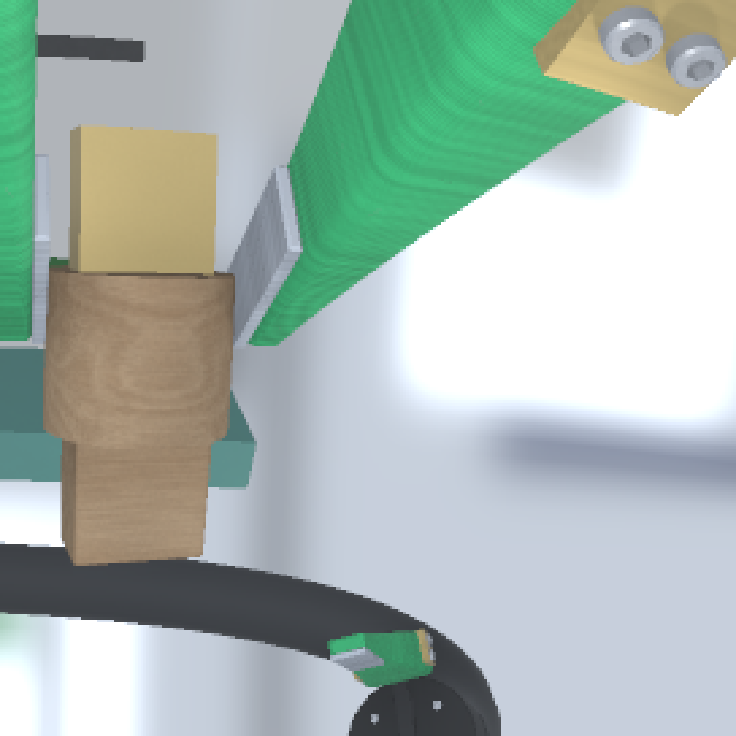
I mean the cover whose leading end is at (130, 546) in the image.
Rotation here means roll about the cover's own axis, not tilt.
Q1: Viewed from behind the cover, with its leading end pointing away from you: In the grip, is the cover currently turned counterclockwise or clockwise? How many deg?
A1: Counterclockwise, 9°
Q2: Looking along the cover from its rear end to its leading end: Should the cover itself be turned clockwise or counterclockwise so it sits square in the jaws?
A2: Clockwise
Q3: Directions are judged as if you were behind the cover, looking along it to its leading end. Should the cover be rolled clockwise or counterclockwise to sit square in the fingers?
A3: Clockwise
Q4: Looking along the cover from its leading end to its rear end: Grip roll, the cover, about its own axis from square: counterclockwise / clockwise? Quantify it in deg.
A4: Clockwise, 9°
